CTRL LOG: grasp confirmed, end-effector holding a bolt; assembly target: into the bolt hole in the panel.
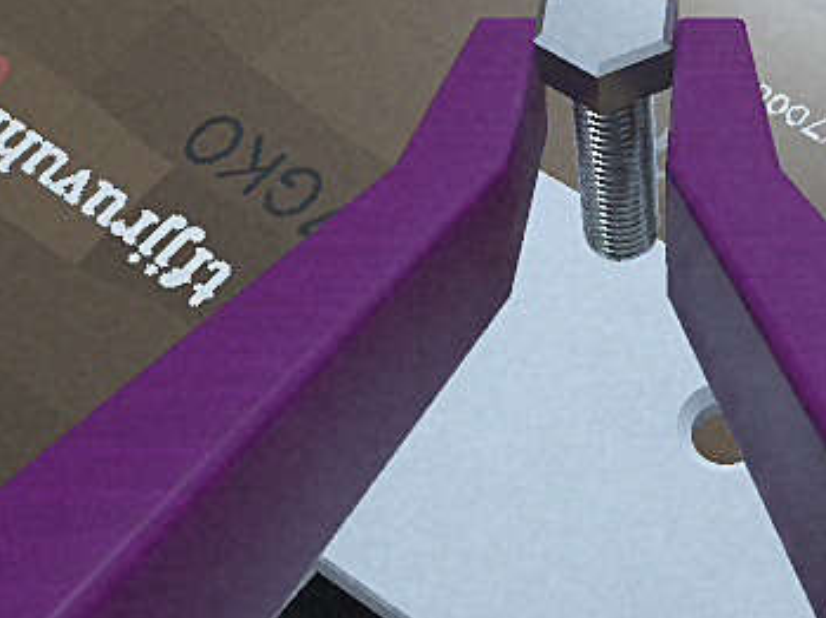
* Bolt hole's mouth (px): (725, 425)
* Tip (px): (621, 230)
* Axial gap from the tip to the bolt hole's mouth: 43 mm
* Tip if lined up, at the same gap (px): (724, 165)
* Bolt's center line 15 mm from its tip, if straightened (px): (613, 115)
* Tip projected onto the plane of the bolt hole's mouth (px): (640, 485)
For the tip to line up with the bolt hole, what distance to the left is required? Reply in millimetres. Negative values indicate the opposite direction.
-8
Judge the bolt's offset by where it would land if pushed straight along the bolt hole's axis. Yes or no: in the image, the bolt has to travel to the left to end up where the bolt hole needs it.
No
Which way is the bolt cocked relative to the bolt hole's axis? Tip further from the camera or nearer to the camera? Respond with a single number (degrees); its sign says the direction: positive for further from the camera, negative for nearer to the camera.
0.0
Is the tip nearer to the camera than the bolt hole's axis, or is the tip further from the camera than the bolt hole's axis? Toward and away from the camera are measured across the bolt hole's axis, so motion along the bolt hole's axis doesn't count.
Nearer
